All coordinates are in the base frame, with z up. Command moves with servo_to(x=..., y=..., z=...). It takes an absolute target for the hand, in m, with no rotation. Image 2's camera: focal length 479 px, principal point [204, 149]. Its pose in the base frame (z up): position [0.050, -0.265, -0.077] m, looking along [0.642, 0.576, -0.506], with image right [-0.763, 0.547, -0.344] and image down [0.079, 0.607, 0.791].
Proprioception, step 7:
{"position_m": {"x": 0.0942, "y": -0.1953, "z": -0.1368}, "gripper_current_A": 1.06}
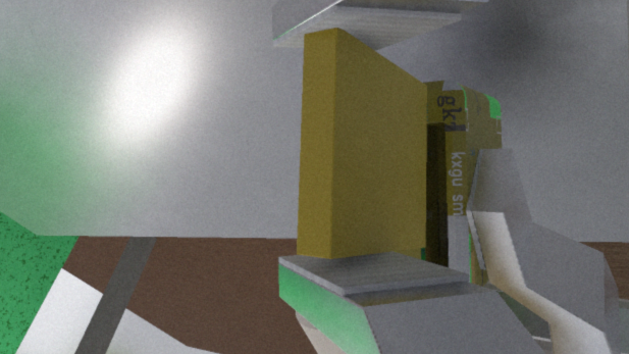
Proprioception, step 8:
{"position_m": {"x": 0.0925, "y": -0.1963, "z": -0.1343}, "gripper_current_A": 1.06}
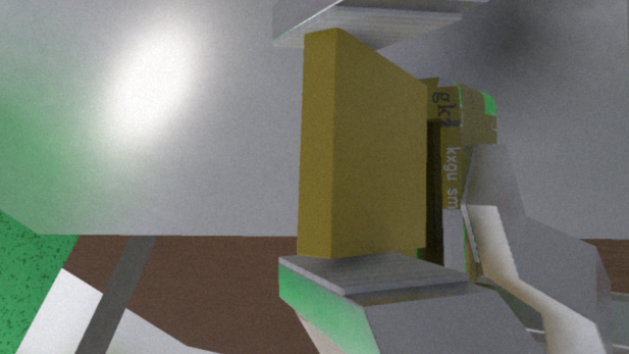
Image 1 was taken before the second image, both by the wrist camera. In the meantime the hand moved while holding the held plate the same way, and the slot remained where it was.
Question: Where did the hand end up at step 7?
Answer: {"x": 0.0942, "y": -0.1953, "z": -0.1368}
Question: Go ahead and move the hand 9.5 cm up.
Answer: servo_to(x=0.0925, y=-0.1963, z=-0.0393)
